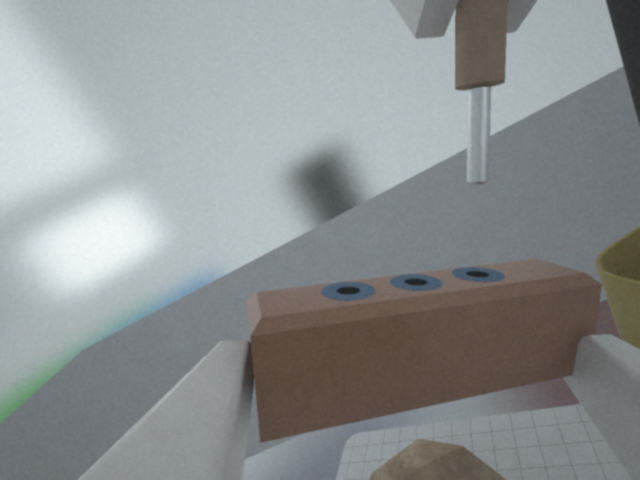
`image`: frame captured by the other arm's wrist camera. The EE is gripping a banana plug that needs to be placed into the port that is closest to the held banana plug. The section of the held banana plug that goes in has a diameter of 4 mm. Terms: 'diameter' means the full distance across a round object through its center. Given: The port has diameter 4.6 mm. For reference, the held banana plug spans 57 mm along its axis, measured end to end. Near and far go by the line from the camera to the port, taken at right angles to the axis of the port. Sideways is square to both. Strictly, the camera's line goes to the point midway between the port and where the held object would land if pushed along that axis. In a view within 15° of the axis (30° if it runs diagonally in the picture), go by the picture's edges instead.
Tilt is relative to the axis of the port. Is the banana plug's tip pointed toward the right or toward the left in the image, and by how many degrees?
Toward the right, 2°
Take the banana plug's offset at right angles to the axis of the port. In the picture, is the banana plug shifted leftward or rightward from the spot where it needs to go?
It's shifted leftward.
